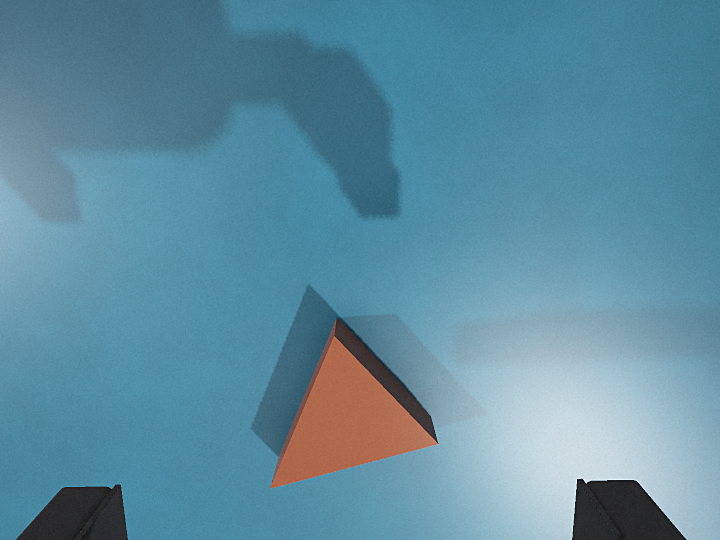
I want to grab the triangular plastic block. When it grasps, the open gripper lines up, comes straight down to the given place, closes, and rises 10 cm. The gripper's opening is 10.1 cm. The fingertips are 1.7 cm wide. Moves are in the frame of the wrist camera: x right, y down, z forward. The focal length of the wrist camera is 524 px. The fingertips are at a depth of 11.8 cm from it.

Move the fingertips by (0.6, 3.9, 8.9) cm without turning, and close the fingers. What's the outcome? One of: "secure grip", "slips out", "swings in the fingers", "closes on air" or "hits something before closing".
closes on air

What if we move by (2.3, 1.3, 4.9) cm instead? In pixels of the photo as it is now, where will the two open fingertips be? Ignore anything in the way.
(265, 485) and (583, 481)

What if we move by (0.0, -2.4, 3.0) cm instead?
(172, 381) and (530, 376)
